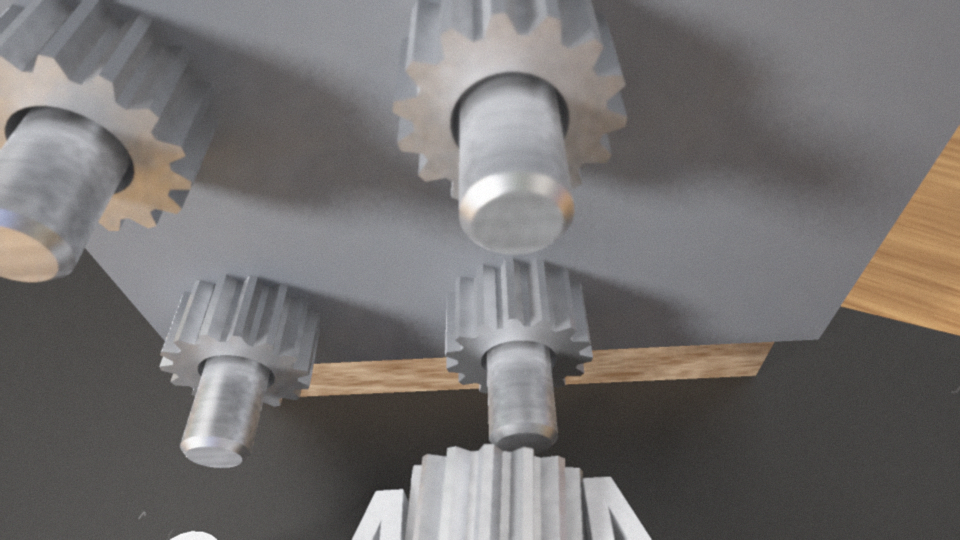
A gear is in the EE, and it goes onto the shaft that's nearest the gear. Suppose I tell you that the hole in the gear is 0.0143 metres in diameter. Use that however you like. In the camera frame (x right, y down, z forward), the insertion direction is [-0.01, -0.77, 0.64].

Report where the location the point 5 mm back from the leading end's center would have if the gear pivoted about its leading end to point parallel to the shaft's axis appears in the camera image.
(499,509)

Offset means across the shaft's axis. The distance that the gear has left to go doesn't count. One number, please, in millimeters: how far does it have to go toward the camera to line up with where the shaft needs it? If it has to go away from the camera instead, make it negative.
-1.9 mm

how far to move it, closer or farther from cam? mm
farther, 1.9 mm

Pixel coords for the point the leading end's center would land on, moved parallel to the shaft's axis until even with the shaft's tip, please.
(496,441)

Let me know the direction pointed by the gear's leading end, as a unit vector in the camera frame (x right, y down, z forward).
[0.06, -0.79, 0.61]

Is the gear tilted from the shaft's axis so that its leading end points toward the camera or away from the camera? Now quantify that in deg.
Toward, 2°

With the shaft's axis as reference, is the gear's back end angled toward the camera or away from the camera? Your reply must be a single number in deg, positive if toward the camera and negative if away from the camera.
-2

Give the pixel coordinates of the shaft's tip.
(524,444)

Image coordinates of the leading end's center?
(498,477)

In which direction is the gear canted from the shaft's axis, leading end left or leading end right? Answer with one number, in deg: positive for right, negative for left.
+4

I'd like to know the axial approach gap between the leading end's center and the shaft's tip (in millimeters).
6.3 mm

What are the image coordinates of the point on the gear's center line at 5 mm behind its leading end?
(496,509)

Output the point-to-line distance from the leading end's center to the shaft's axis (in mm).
4.9 mm
